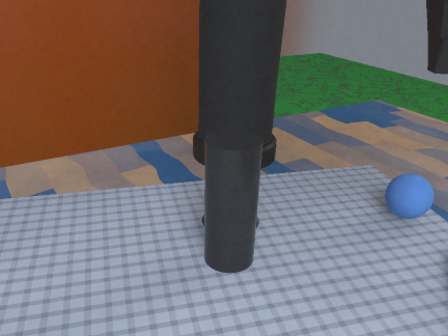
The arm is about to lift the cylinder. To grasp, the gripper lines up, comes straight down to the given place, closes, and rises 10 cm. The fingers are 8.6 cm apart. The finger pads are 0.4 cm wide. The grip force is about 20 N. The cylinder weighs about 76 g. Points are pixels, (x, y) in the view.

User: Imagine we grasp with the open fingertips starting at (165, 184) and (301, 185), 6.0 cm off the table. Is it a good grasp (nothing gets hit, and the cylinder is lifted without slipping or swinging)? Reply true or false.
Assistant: true
